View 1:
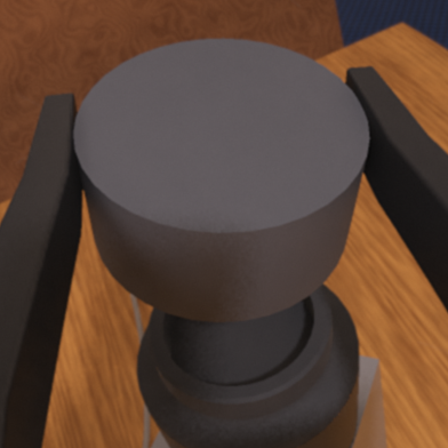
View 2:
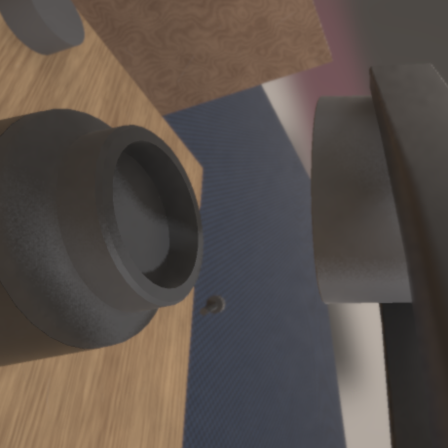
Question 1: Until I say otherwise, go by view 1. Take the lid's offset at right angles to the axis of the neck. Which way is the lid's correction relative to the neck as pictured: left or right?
Left
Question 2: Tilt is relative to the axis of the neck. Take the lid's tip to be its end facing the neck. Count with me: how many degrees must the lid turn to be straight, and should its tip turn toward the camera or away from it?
5 degrees, toward the camera.
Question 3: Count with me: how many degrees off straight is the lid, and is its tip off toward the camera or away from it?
5 degrees, away from the camera.
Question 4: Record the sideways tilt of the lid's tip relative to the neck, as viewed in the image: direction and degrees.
Left, 10°
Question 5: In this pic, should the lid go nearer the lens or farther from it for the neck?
Farther
